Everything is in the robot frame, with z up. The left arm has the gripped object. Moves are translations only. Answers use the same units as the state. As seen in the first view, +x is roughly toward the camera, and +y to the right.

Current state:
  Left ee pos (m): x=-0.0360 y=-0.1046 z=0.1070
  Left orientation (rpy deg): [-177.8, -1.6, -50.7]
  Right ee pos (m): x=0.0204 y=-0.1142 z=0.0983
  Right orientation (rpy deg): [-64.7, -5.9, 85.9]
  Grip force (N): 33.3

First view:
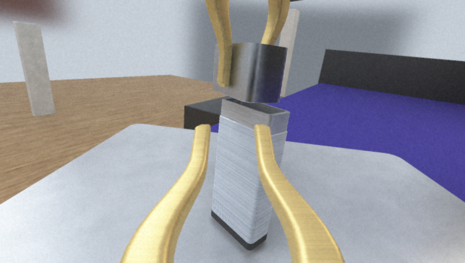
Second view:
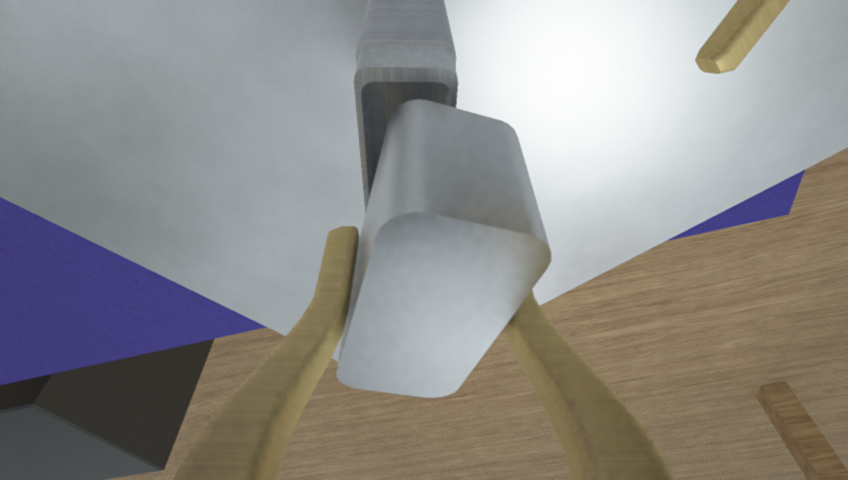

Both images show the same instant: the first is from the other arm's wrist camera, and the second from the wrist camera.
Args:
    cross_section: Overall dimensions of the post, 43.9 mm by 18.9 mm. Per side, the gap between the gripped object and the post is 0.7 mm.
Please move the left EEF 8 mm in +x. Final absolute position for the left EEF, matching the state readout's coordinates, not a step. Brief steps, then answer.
Now at x=-0.0360 y=-0.1046 z=0.1070
Move by x=0.0080 y=0.0000 z=0.0000
x: -0.0360 + 0.0080 = -0.0280
y: -0.1046 + 0.0000 = -0.1046
z: 0.1070 + 0.0000 = 0.1070
=> x=-0.0280 y=-0.1046 z=0.1070

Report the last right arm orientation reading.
[-64.7, -5.9, 85.9]
